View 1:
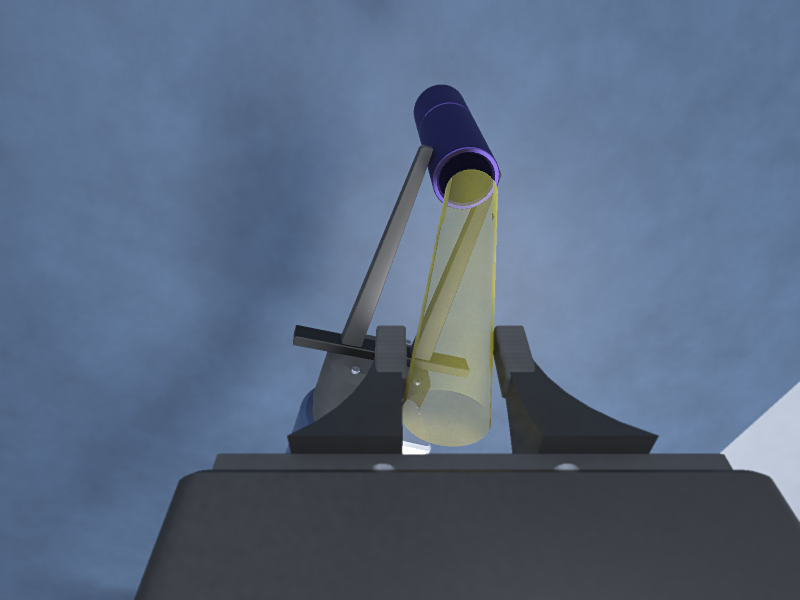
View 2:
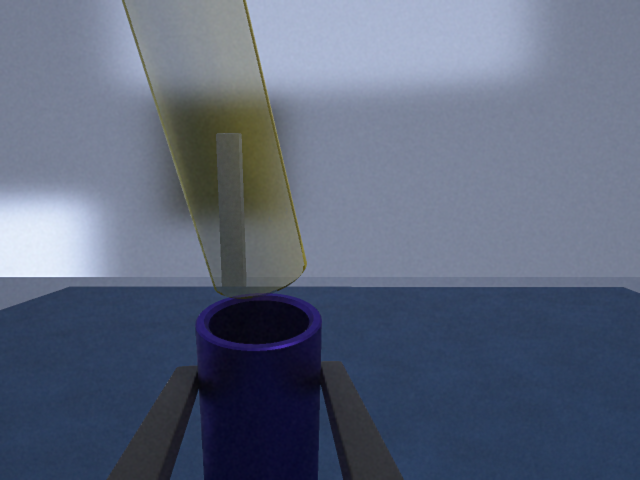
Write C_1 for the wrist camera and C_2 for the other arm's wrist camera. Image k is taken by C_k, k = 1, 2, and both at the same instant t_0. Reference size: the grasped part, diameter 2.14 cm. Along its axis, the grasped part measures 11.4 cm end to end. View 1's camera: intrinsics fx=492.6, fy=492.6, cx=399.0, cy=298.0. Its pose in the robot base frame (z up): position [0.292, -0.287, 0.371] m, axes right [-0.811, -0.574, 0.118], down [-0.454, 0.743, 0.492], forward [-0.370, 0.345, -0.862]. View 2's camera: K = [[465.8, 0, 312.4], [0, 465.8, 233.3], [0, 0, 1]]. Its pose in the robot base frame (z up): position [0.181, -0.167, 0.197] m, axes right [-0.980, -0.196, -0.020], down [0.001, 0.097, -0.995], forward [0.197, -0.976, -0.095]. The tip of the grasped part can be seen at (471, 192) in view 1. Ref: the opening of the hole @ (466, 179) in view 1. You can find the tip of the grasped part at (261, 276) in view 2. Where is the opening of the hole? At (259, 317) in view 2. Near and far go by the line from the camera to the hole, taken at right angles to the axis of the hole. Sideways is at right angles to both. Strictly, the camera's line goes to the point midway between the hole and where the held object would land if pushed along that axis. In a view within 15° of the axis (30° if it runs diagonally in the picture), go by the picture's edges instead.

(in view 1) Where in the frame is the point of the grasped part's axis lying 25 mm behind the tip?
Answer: (467, 223)
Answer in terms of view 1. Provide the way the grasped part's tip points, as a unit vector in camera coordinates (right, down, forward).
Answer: [0.16, -0.63, 0.76]
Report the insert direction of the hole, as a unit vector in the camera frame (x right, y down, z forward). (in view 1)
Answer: [-0.08, -0.64, 0.76]
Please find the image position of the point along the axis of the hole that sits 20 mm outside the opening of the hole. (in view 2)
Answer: (258, 233)
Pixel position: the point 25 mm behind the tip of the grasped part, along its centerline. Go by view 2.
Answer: (231, 169)
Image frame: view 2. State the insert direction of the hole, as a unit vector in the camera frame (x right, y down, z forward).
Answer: [-0.02, 0.96, 0.27]
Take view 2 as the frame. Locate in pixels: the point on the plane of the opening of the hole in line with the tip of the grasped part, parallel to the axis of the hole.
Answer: (262, 317)
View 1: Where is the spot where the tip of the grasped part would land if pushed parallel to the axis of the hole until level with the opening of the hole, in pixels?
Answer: (466, 181)
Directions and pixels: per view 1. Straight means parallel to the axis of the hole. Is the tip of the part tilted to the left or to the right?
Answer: The tip is tilted to the right.
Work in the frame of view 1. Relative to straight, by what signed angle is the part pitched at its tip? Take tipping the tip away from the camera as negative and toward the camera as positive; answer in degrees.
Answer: -6°
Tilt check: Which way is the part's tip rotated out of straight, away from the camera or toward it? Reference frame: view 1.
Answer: The tip is rotated 6° away from the camera.
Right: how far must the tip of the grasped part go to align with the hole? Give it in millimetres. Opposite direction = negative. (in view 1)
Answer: -0.1
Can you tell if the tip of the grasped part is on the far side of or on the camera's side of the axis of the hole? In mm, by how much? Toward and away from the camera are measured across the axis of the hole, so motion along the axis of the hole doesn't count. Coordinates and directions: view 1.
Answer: 0.7 mm to the far side
